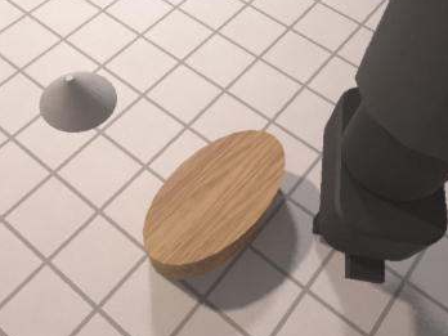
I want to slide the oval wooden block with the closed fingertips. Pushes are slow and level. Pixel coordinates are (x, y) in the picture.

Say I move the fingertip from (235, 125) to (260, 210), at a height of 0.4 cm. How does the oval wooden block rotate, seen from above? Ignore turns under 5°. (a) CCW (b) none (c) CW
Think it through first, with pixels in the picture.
In the picture, it goes mostly down.
The center of mass is at (216, 203). Projected to the push's height, it's at (215, 211).
The push's line passes right of the center of mass.
Pushing down, right of the center of mass, turns it clockwise.
Answer: c
